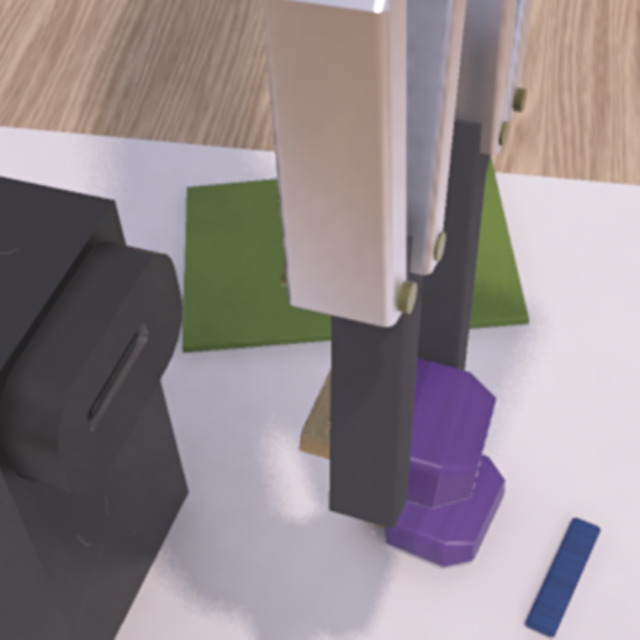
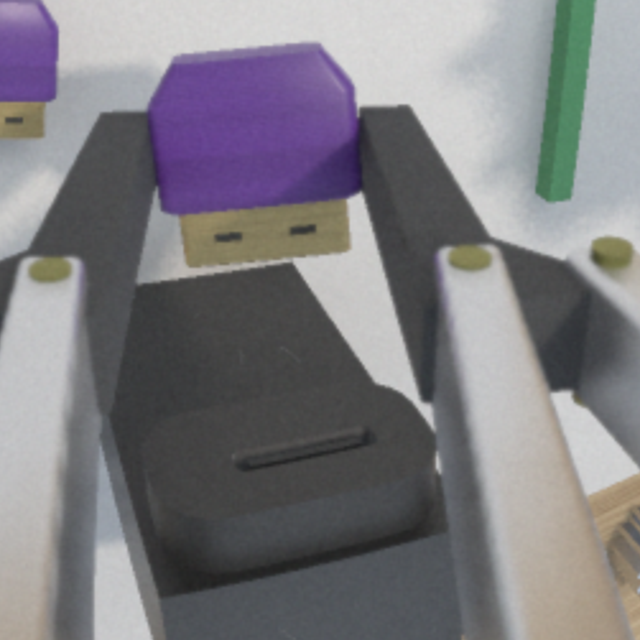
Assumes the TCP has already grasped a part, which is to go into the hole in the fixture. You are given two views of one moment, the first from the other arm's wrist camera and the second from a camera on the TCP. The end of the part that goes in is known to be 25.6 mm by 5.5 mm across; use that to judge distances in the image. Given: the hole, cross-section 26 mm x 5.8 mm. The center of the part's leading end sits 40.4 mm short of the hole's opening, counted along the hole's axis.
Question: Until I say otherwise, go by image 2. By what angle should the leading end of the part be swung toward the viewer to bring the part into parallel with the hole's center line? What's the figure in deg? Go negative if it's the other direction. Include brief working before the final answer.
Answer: If it were straight, the part would be seen about 62° from end-on
It's seen about 67° from end-on
Its rear end leans 67 - 62 = 5° away from the viewer, so its leading end points toward the viewer
=> -5
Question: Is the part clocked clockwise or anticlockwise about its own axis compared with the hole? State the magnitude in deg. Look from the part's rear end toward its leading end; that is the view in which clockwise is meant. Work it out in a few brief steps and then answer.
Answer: Across its leading end, its midline runs from (186, 262) to (350, 245)
Matched to the hole, that would run from (187, 270) to (346, 238)
So it's rolled about 15° clockwise
=> 15 degrees clockwise
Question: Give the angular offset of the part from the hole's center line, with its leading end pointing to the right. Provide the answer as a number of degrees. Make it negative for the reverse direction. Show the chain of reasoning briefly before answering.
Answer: Leading end at (268, 254)
30 mm back along its center line: (247, 65)
If it were straight, that would be at (263, 68)
The difference has a component of 16.6 px to the left
At about 6.87 px/mm, that's 16.6 / 6.87 = 2.4 mm
Its rear end leans asin(2.4 / 30) = 5° that way, so its leading end points to the right
=> 5
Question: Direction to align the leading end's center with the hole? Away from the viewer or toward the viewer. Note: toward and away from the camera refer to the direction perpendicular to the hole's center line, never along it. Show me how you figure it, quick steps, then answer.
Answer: Image 2: leading end at (268, 254), hole at (305, 448)
Image 1: leading end at (318, 400), hole at (118, 374)
Let g be the gap along the axis, d the offset away from image 2's camera, and s the offset to the right in image 2
s ≈ -5.2 mm
In image 2 it looks 30.1 mm out along the axis: 0.78 g + 0.63 d + 0.01 s = 30.1
In image 1 it looks -4.8 mm across the axis (down is positive): 0.77 d + 0.64 s = -4.8
Solving: g = 40.2 mm, d = -1.9 mm
=> away
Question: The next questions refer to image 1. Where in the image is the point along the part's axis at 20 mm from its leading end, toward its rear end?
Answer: (421, 429)
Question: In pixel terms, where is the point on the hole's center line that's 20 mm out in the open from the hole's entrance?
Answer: (209, 398)
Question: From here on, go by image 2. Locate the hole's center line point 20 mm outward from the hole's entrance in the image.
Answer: (303, 356)
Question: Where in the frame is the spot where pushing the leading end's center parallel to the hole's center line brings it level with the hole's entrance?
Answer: (275, 456)
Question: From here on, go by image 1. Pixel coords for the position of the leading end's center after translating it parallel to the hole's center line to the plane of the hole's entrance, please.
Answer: (130, 352)
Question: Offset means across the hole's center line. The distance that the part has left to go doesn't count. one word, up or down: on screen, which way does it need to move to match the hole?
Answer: down
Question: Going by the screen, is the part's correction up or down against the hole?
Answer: The correction is down on the screen.
